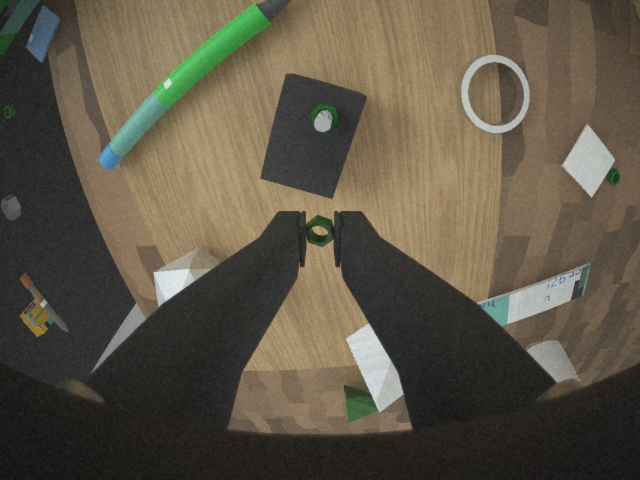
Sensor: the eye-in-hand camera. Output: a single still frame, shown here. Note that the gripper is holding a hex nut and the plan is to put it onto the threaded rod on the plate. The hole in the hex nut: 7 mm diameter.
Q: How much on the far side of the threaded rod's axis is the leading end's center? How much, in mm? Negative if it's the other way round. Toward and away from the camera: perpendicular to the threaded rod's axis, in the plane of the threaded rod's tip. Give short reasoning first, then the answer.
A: Leading end at (321, 227), threaded rod at (322, 124)
Gap along the axis ≈ 6.8 mm
Pushed straight on, it lands at (322, 218)
Its miss has a component of 94.0 px farther from the camera
Scale that way ≈ 2.58 px/mm
Offset = 94.0 / 2.58 = 36.4 mm
Answer: 36.4

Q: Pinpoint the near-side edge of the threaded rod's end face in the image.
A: (324, 115)

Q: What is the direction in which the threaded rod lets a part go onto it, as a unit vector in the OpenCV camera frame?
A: [0.06, -0.52, 0.85]

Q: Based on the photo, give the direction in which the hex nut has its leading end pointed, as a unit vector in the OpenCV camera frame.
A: [0.17, -0.54, 0.82]

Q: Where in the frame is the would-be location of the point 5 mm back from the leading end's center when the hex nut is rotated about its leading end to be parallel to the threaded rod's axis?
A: (320, 234)
